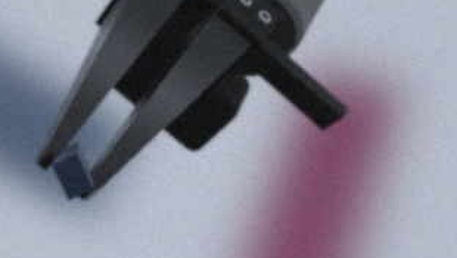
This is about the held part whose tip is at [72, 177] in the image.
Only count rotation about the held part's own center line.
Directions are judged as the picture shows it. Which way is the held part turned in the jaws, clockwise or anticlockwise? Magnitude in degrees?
26.0 deg clockwise

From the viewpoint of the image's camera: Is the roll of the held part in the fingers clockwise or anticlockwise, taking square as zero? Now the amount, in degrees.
26.0 deg clockwise
